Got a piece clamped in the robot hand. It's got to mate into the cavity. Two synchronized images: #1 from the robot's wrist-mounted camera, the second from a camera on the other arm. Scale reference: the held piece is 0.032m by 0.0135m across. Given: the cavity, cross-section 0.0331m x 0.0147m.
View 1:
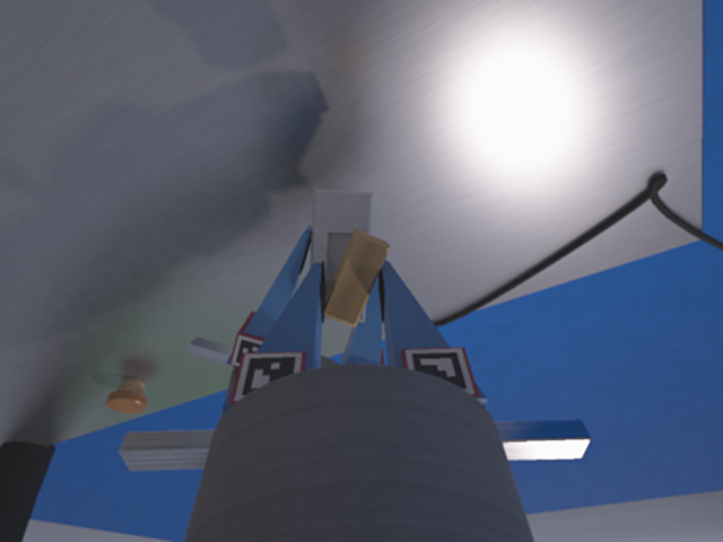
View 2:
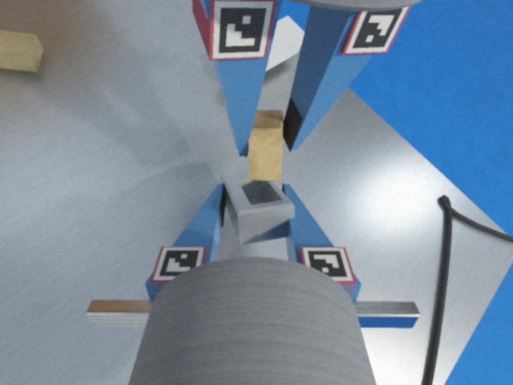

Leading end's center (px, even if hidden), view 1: [354, 270]
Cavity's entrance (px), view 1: [342, 271]
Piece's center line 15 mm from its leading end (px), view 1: [355, 276]
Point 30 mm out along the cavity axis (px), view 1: [339, 275]
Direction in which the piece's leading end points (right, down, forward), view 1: [-0.02, -0.15, 0.99]
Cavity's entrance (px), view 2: [257, 188]
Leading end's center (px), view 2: [267, 166]
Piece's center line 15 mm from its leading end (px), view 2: [267, 136]
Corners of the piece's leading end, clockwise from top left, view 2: [257, 154], [280, 155], [278, 181], [251, 180]
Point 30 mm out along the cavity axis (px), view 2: [254, 127]
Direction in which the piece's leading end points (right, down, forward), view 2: [0.01, 0.88, 0.48]
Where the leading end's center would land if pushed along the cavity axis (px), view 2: [267, 186]
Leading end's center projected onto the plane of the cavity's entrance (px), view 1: [354, 269]
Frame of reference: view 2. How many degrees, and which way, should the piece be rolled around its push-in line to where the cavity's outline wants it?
19° counterclockwise.
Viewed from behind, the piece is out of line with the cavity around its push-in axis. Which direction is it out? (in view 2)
Clockwise
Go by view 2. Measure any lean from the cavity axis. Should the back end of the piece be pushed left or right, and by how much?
Left, 3°
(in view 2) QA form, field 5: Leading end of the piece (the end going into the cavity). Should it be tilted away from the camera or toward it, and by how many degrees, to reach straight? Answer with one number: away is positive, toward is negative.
-5°
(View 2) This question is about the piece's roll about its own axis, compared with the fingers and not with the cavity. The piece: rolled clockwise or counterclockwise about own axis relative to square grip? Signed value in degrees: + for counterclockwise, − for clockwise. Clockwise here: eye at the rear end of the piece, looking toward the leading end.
-24
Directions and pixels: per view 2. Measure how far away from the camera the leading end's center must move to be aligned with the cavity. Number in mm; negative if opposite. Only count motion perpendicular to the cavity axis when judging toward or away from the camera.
-2.2
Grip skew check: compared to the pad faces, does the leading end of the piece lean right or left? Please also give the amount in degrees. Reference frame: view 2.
0°
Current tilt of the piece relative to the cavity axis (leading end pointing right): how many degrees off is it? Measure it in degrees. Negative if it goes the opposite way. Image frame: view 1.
-1
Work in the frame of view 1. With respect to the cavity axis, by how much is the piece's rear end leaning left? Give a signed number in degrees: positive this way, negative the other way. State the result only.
-1
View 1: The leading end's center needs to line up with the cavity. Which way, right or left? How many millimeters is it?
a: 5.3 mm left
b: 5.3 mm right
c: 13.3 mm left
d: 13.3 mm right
a
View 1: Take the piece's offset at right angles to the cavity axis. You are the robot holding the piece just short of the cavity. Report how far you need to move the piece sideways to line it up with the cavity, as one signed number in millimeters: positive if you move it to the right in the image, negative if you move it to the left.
-5.3 mm
